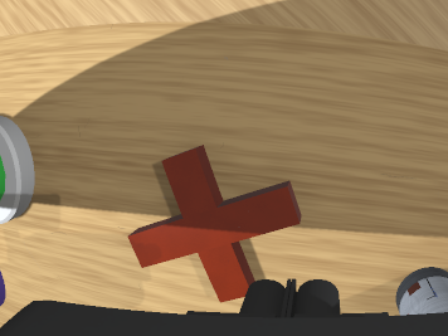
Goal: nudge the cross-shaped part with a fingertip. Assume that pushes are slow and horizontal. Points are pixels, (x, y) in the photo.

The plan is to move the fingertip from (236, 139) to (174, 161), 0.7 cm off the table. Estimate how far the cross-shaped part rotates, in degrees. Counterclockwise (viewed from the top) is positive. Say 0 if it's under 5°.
30
